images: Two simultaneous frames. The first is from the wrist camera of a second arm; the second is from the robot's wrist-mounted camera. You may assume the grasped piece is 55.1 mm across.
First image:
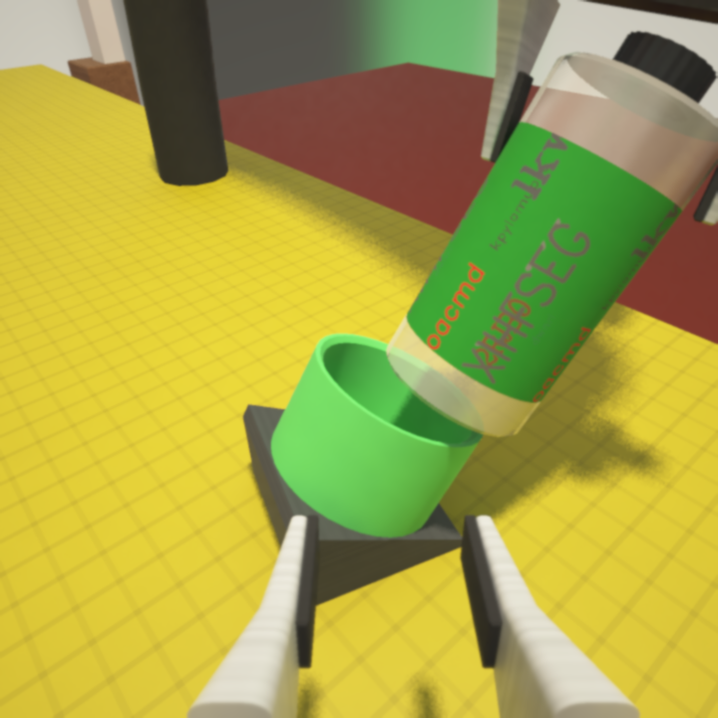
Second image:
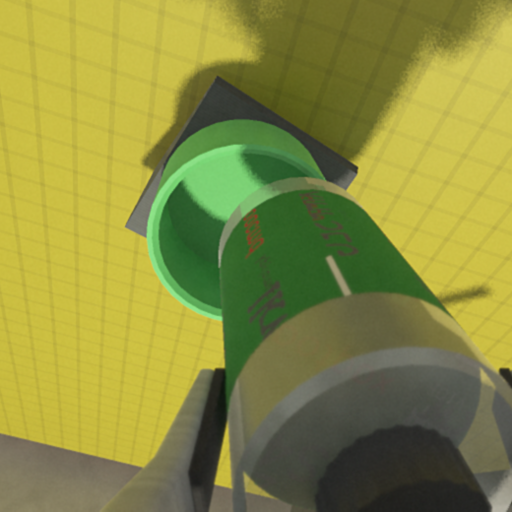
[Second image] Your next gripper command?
Move the grasped piece 16.5 mm left and 4.0 mm toward the camera. Then guide it straight in.
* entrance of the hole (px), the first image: (401, 384)
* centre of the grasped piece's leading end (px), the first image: (450, 389)
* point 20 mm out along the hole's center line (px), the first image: (426, 340)
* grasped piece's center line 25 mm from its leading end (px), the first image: (488, 332)
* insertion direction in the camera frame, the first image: [-0.43, 0.82, 0.38]
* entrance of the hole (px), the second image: (248, 239)
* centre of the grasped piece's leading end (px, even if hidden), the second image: (297, 250)
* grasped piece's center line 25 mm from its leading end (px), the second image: (309, 281)
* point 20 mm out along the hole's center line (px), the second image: (250, 262)
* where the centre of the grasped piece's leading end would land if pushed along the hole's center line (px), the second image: (294, 239)
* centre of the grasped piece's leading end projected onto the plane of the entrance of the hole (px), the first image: (437, 411)
